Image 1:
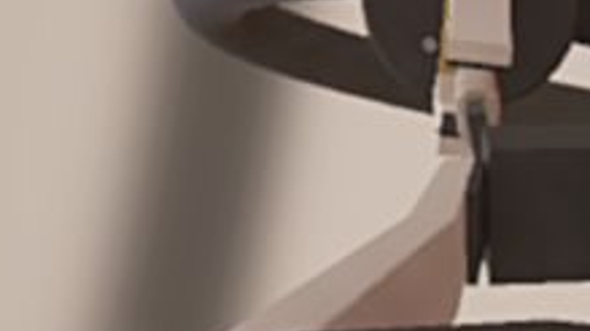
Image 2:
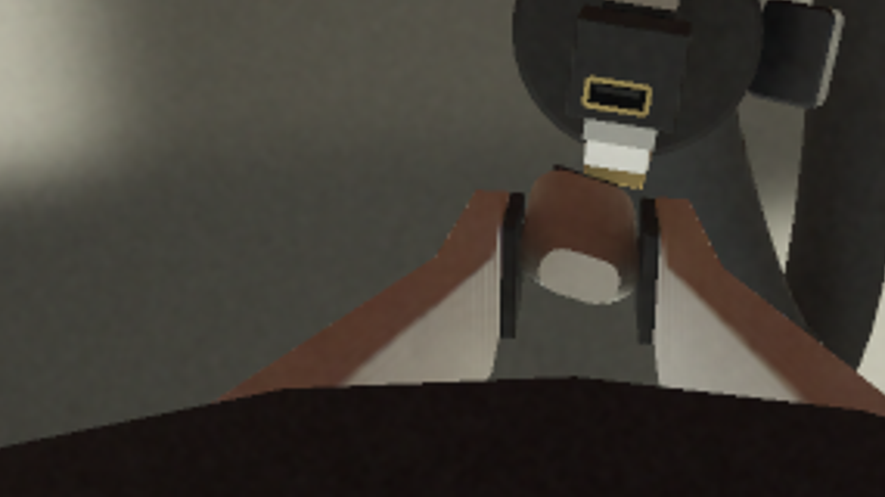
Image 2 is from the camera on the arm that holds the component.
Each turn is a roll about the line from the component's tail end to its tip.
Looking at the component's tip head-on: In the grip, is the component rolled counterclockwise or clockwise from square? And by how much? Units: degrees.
Counterclockwise, 16.0°
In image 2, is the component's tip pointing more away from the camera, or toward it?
Away
